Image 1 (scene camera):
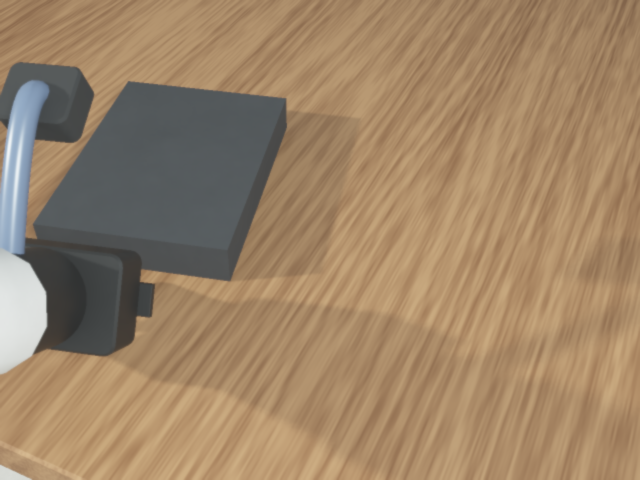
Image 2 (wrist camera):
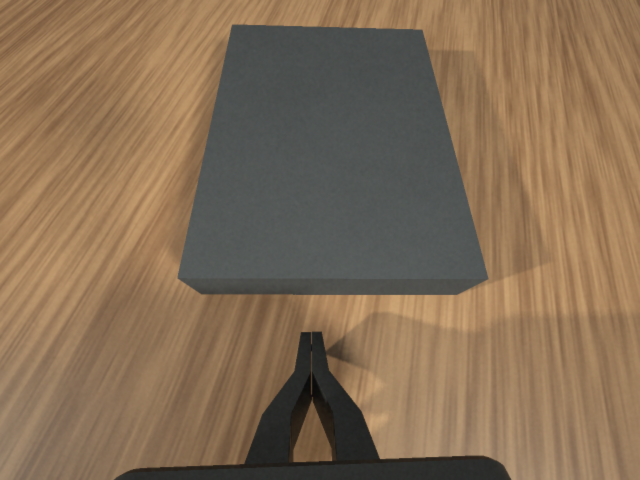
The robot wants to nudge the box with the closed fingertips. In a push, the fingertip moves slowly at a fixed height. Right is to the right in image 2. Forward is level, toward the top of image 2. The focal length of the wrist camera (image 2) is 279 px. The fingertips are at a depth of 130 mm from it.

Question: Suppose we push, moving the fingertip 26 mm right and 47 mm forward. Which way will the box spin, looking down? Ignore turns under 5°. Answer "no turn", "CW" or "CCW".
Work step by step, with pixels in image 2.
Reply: The push goes from (311, 346) to (361, 253).
In image 2, it goes mostly up.
The center of mass is at (329, 141).
The push's line passes right of the center of mass.
Pushing up, right of the center of mass, turns it counterclockwise.
Answer: CCW

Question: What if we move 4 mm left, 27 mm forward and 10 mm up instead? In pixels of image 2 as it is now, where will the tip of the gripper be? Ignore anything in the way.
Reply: (304, 283)

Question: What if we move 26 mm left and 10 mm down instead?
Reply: (258, 347)

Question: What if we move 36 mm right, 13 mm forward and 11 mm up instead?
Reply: (392, 315)

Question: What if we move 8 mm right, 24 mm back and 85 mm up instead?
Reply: (360, 472)

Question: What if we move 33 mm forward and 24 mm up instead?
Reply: (312, 261)
